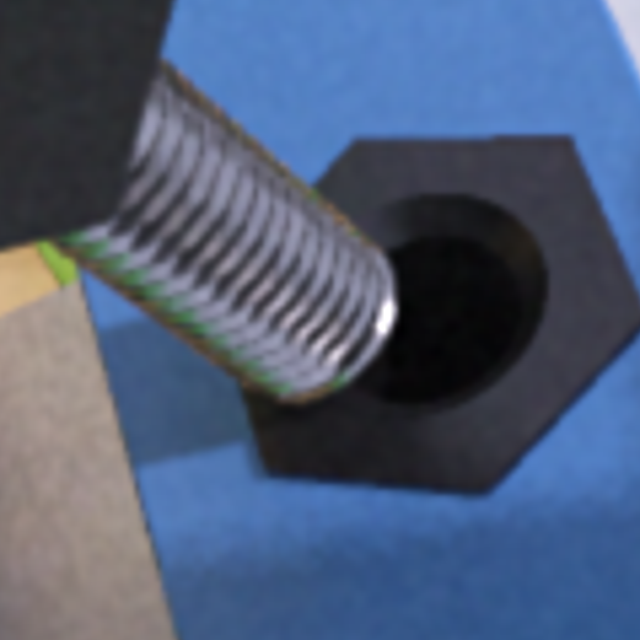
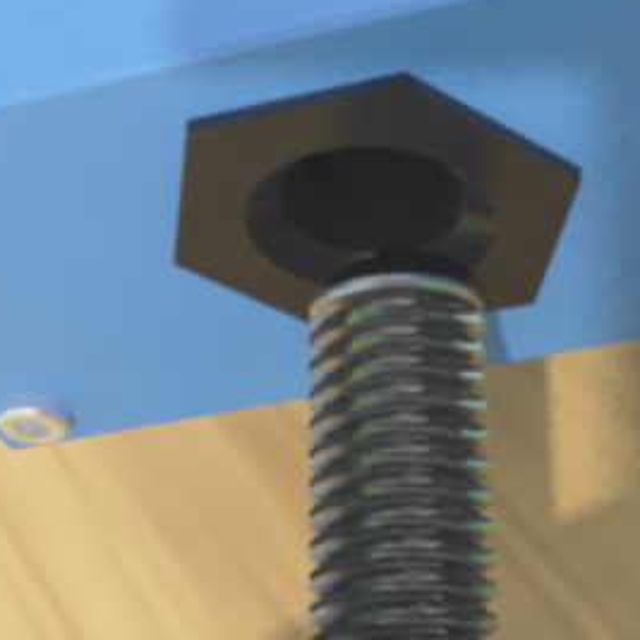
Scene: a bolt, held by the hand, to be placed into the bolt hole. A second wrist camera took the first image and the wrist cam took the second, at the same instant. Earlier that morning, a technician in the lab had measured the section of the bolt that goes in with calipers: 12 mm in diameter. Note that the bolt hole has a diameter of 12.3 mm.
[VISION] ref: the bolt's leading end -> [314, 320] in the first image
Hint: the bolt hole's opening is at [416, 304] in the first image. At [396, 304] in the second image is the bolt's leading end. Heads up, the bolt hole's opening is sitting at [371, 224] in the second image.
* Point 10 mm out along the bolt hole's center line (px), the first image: [374, 225]
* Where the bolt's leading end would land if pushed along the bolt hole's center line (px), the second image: [398, 275]
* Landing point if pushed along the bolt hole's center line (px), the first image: [324, 337]
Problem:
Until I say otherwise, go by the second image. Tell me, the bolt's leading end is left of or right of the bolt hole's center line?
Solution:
Right
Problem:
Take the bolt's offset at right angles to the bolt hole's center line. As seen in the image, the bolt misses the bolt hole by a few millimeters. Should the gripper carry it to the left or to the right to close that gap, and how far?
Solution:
To the left, 2.0 mm
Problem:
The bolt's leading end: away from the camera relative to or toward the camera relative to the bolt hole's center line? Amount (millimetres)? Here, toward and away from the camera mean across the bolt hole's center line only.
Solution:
Away, 5.8 mm
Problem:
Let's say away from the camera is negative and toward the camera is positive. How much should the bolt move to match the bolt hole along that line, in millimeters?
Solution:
+5.8 mm
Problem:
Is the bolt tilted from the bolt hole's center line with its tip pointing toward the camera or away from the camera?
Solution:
Toward
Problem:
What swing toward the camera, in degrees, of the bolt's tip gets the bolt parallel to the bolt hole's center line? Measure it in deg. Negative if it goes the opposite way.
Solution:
-11
